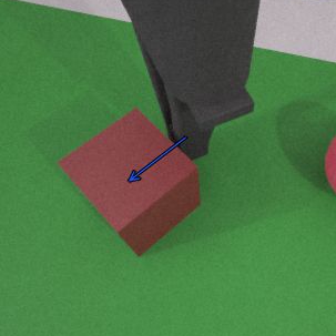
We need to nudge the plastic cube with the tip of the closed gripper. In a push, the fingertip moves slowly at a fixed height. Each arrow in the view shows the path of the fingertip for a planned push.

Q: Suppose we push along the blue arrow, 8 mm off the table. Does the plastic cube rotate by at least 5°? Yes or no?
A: Yes
